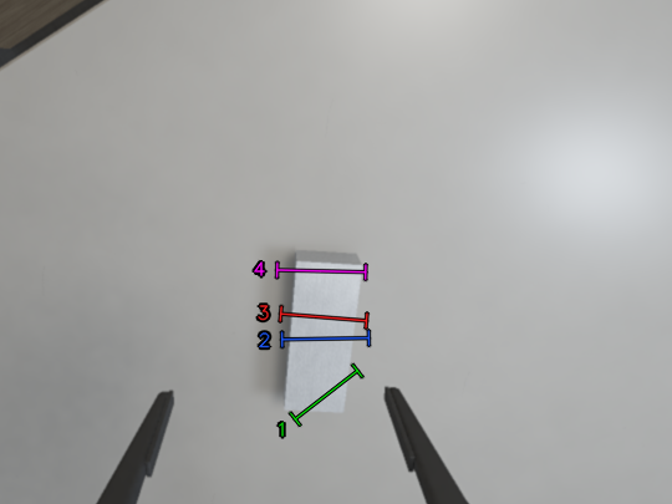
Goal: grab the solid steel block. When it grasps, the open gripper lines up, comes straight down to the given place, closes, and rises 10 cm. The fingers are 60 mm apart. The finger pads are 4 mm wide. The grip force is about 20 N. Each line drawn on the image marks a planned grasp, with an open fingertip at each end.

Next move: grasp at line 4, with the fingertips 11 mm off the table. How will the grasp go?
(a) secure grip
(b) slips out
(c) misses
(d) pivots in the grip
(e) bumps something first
d
